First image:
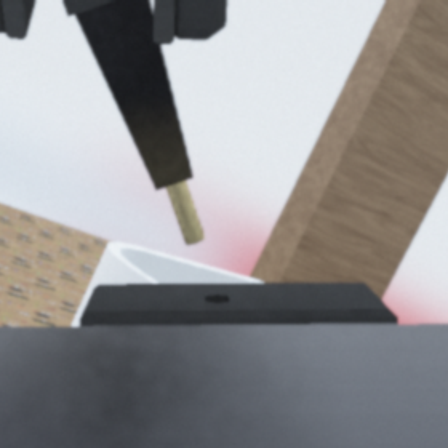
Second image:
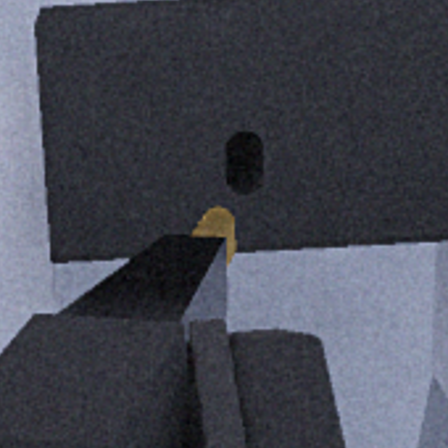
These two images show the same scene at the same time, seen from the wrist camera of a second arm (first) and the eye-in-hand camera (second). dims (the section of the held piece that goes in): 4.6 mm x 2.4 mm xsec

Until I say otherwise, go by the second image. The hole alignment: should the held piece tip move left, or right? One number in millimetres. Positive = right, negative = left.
3

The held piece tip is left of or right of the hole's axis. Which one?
left
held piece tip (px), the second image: (220, 234)
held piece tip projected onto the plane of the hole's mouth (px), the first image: (195, 304)
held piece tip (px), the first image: (195, 239)

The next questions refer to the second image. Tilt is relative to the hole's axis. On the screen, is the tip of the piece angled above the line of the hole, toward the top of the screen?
Yes

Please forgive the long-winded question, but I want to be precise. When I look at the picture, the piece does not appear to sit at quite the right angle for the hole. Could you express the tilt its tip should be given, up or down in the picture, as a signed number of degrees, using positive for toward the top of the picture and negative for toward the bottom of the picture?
-7.3°

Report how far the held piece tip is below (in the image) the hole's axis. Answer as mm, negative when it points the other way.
4

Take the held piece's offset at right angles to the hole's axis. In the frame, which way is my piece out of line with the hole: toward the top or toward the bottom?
bottom
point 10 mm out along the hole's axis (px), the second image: (259, 190)
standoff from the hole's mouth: 8 mm
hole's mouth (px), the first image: (217, 298)

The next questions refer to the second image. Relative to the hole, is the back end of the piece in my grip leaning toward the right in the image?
No

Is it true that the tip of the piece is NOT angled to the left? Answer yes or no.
yes
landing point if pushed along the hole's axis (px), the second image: (211, 210)
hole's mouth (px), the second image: (244, 163)
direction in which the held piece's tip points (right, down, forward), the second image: [0.32, -0.48, 0.82]
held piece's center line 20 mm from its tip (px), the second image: (147, 347)
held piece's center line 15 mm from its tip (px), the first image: (151, 114)

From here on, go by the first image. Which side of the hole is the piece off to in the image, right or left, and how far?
Left, 3 mm
